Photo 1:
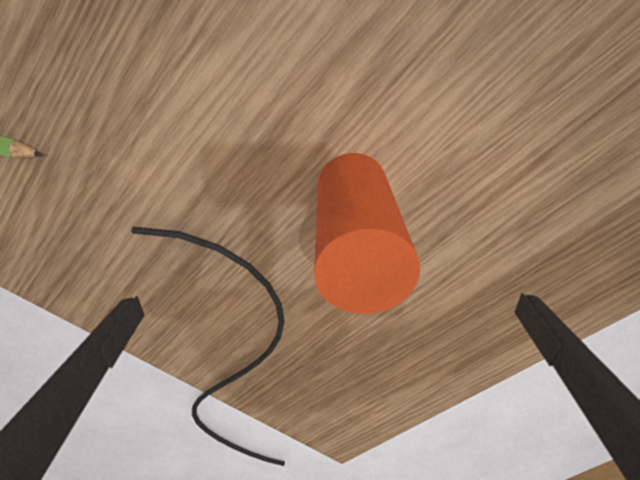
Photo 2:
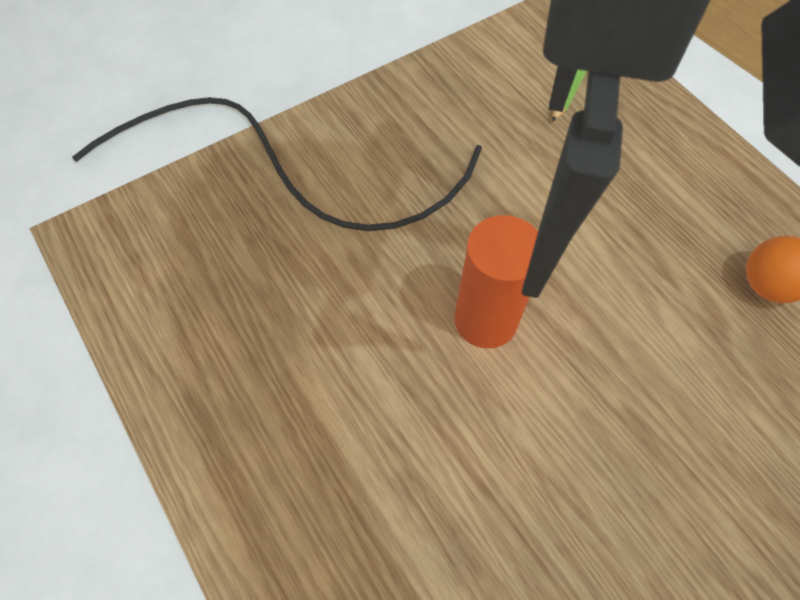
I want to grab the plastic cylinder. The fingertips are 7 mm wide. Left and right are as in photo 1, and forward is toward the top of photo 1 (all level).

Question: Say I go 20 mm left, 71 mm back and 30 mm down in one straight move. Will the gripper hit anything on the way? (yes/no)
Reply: no
